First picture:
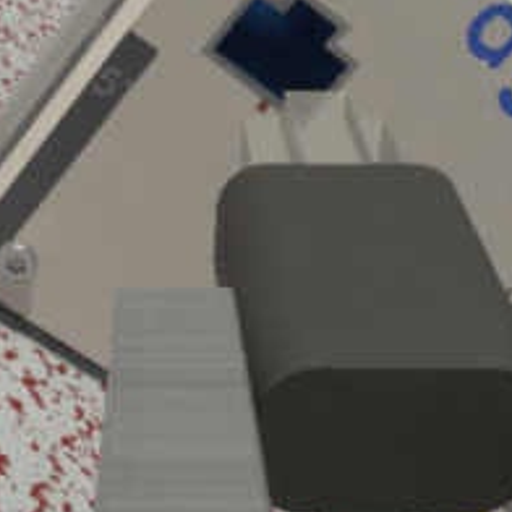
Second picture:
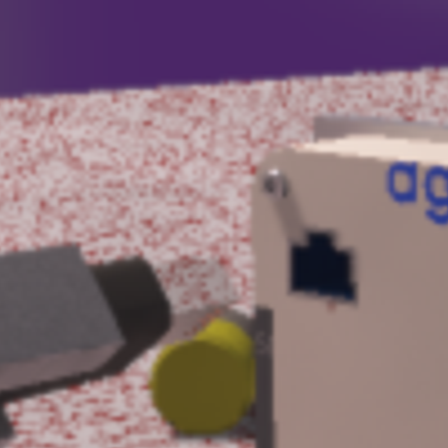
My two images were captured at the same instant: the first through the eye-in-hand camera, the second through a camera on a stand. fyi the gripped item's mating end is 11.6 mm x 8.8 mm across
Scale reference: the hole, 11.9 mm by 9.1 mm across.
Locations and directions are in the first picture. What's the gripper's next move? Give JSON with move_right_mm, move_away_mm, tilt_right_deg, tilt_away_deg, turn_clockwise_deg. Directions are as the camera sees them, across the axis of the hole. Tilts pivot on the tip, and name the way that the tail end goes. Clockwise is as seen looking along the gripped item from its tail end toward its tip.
{"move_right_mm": 0.0, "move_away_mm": 0.0, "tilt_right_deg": 0, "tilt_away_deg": 0, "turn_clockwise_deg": 36}
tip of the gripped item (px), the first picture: [309, 152]
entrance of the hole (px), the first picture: [280, 57]
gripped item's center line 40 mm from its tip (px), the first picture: [387, 417]
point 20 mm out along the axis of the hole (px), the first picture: [303, 135]
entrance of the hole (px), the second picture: [321, 271]
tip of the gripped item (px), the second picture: [206, 297]
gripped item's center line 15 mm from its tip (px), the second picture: [127, 316]
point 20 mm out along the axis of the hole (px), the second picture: [225, 293]
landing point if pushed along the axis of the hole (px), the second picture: [321, 271]
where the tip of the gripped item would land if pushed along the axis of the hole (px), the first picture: [281, 57]
